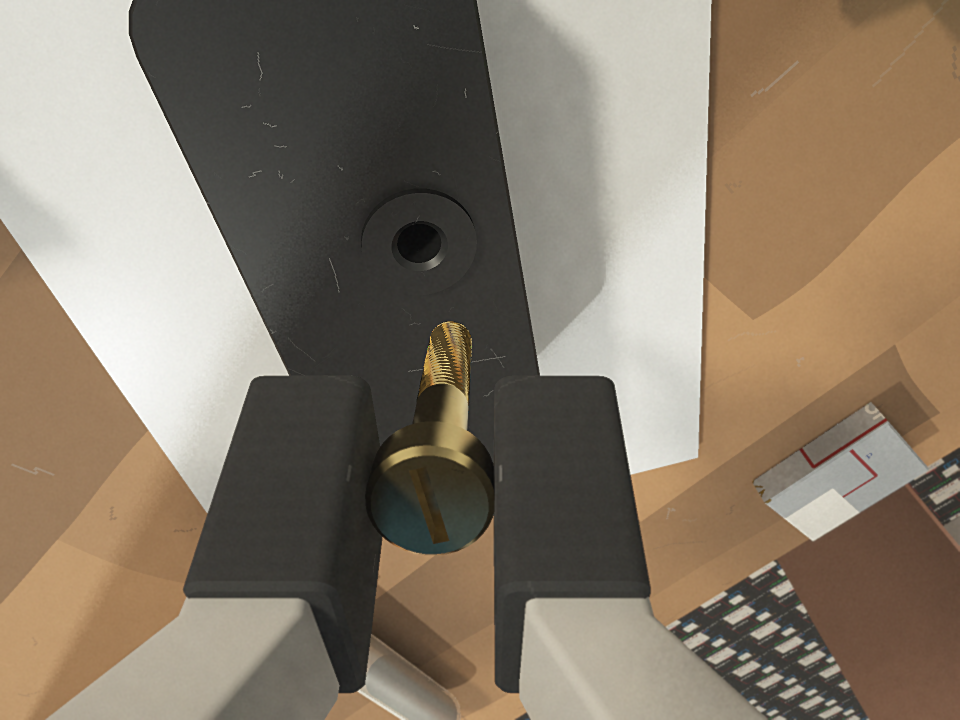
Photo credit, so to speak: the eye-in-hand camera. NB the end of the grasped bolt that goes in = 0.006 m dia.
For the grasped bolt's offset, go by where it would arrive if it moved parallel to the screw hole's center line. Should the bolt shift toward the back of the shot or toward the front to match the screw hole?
Toward the front
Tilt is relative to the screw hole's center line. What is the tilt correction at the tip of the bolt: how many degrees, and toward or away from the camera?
17.2° toward the camera
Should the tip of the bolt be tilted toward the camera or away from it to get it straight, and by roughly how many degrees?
Toward the camera, 17.2°
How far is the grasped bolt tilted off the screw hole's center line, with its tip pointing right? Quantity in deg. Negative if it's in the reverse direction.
7.2
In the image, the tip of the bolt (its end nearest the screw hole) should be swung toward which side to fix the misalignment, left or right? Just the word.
left
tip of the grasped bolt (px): (450, 340)
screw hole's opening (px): (419, 246)
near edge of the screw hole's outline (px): (415, 227)
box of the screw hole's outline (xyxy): [397, 226, 441, 265]
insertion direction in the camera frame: [-0.17, -0.63, 0.76]
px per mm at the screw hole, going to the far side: 5.7
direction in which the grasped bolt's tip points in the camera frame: [0.00, -0.40, 0.92]
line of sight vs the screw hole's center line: 29.6 degrees
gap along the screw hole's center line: 19 mm
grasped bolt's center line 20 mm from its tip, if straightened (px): (472, 441)
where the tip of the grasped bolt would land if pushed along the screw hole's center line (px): (435, 268)
